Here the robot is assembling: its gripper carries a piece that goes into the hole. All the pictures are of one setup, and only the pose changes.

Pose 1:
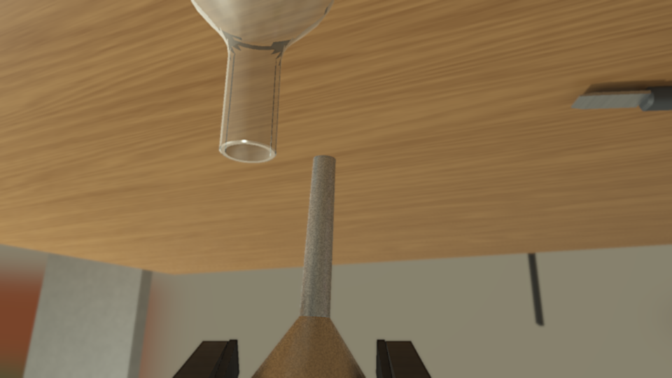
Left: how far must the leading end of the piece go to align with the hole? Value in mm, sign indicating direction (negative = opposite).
22.9

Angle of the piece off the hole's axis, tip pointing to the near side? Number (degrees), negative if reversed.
1
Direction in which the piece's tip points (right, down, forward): [0.05, -0.95, 0.30]
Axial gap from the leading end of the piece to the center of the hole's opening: 1.2 mm

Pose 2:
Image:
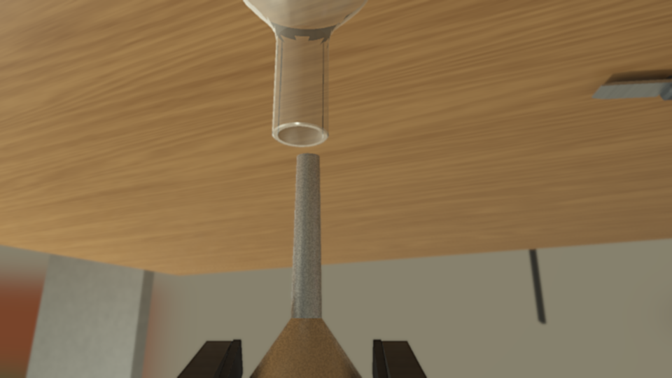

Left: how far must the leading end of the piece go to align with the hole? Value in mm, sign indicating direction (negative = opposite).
2.5

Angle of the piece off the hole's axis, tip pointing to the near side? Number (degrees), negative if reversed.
3

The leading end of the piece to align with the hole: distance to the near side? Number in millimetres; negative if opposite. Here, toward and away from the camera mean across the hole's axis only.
-0.2
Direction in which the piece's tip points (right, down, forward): [0.00, -0.97, 0.25]
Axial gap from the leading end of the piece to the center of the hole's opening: 6.7 mm

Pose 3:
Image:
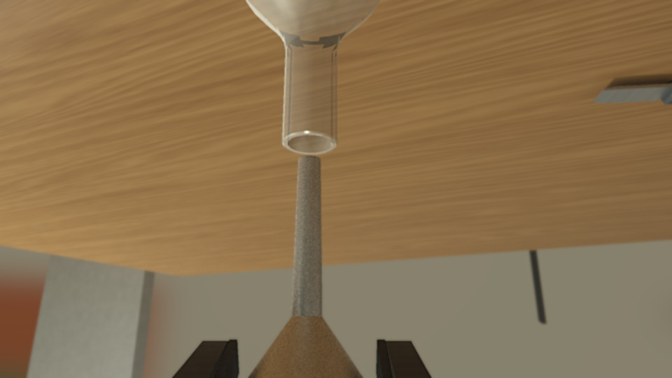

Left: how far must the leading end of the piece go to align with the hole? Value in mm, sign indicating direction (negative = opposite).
0.0

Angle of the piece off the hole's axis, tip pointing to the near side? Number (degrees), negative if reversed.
0

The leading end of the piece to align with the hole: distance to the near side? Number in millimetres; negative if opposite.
0.0
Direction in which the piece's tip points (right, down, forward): [0.00, -0.95, 0.31]
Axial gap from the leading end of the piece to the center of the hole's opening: 5.0 mm

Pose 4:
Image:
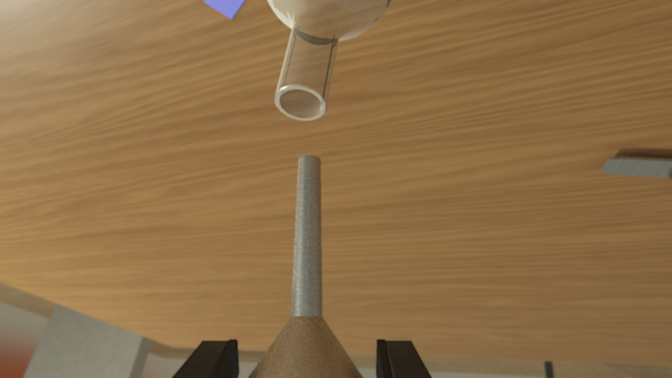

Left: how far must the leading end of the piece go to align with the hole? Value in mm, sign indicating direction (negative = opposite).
6.1

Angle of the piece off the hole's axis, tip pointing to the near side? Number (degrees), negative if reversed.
11

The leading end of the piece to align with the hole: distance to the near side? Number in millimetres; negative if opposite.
2.0
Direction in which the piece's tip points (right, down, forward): [0.00, -0.95, 0.31]
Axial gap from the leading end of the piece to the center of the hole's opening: 18.5 mm

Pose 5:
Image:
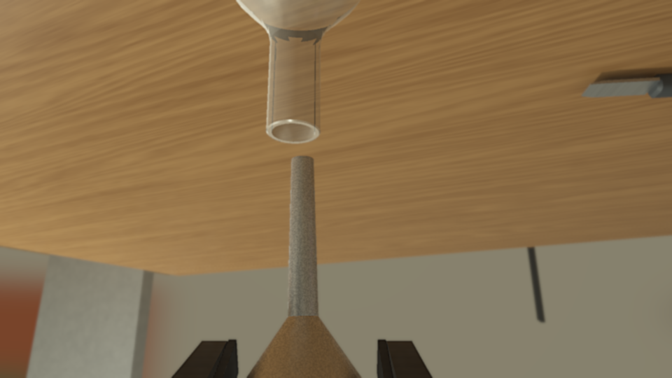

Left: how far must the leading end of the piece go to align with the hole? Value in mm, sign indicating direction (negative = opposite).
3.0

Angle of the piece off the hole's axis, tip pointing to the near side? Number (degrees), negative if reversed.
0

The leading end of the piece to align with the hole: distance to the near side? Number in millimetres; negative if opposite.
-2.3
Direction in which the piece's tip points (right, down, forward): [-0.02, -0.95, 0.32]
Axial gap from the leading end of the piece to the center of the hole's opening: 9.9 mm

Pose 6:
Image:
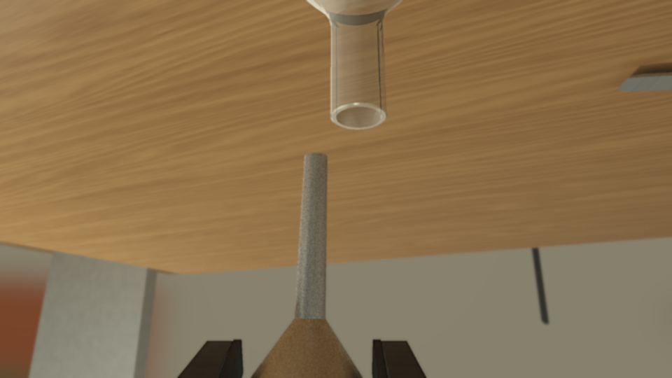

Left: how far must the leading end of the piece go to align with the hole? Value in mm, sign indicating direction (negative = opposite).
-12.6

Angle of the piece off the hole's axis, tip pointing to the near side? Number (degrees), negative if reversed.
4

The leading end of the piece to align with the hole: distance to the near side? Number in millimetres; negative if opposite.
1.1
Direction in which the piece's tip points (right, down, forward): [0.03, -0.97, 0.25]
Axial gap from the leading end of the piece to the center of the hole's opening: 12.0 mm
